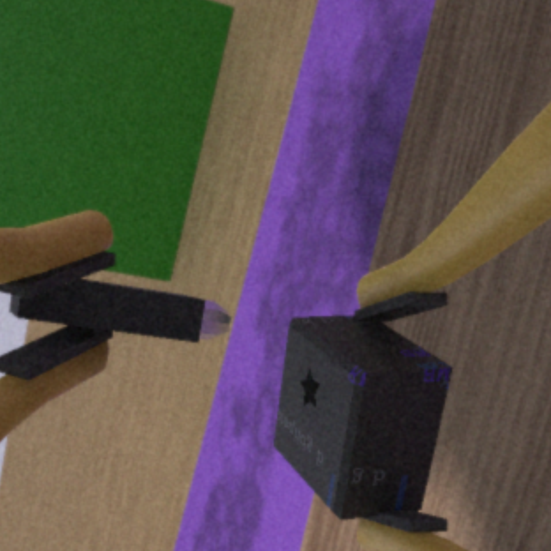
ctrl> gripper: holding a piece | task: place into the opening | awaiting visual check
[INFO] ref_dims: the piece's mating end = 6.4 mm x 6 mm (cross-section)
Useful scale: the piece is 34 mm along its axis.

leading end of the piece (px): (227, 323)
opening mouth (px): (309, 389)
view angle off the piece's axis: 69 degrees
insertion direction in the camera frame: [0.95, -0.07, 0.31]
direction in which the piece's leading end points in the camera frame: [0.94, 0.10, 0.32]
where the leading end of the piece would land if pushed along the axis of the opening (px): (295, 320)
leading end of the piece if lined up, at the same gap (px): (240, 393)
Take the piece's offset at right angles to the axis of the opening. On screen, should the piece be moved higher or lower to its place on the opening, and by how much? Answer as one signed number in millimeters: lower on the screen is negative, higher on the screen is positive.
-11 mm
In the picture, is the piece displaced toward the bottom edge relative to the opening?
No
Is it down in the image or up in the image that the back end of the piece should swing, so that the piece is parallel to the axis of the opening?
down
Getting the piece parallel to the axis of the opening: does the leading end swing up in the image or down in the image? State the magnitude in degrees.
10 degrees up
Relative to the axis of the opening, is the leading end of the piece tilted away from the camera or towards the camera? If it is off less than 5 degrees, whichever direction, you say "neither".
neither
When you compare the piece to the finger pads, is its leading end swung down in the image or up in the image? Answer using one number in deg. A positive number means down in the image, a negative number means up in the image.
9
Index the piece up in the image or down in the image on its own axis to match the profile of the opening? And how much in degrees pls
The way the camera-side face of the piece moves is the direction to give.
13 degrees down
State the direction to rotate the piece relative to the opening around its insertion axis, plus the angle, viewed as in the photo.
clockwise, 13°
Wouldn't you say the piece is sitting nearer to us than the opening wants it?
No
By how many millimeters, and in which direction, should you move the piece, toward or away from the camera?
4 mm toward the camera
